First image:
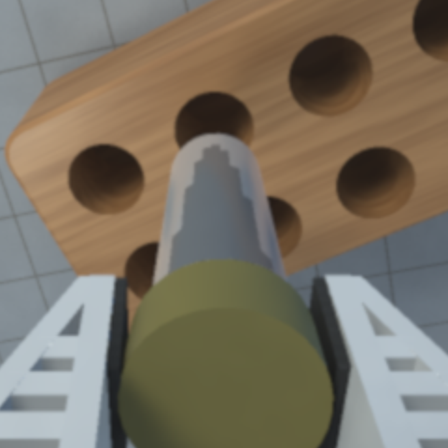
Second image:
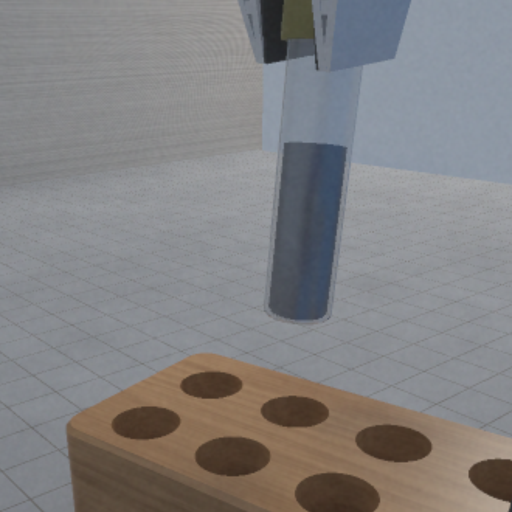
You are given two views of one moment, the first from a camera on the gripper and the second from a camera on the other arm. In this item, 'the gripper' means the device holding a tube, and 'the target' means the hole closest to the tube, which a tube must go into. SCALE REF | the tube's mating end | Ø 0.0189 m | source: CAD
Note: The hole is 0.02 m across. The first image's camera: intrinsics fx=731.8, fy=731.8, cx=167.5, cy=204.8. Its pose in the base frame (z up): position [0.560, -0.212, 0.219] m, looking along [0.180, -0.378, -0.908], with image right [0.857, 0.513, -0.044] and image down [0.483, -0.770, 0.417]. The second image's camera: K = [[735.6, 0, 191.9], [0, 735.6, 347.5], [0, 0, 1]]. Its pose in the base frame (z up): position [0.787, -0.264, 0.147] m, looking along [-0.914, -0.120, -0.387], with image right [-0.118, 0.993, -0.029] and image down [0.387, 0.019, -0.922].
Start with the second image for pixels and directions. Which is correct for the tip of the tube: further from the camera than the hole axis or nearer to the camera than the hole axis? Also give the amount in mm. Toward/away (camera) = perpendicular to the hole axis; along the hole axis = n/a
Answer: 0 mm

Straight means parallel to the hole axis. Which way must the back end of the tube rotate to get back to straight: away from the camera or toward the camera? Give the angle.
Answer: Toward the camera, 3°

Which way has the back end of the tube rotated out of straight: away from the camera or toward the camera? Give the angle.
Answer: Away from the camera, 3°

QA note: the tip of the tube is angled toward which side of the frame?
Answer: Left

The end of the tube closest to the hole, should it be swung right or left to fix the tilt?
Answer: It should be swung right.

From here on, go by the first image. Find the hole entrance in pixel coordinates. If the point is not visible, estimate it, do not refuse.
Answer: (214, 130)

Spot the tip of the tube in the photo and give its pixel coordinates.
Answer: (215, 176)

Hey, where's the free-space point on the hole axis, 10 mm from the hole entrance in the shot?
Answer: (214, 144)

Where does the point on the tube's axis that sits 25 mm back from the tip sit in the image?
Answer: (216, 216)

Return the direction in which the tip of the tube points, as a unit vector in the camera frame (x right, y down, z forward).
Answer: [0.05, -0.33, 0.94]

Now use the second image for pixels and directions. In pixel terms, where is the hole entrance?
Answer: (294, 411)

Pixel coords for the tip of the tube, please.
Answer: (296, 315)

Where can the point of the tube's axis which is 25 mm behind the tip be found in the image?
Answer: (306, 225)

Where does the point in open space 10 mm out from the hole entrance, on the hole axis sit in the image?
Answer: (295, 380)

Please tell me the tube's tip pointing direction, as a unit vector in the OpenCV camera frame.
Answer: [-0.05, 0.94, 0.35]

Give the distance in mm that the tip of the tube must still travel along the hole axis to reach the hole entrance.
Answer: 30 mm

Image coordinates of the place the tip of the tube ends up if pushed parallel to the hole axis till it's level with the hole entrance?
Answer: (294, 410)

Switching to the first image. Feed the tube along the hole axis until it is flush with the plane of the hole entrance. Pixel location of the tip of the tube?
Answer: (213, 130)
